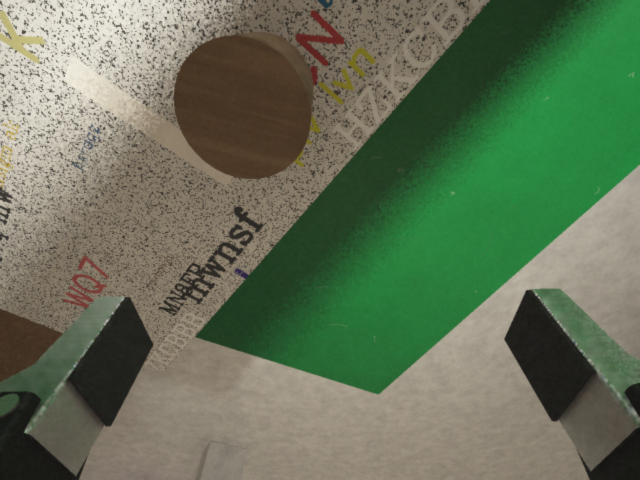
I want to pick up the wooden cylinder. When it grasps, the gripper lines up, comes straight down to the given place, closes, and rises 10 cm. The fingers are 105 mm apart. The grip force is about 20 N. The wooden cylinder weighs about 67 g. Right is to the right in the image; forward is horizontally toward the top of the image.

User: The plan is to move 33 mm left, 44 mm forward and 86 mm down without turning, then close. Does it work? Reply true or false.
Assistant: true

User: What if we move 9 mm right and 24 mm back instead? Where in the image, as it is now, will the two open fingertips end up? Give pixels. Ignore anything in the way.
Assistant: (192, 370) and (515, 365)

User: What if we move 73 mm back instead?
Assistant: (198, 442) and (454, 439)

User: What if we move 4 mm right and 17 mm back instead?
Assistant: (172, 359) and (507, 354)

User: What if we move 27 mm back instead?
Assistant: (168, 378) and (485, 373)
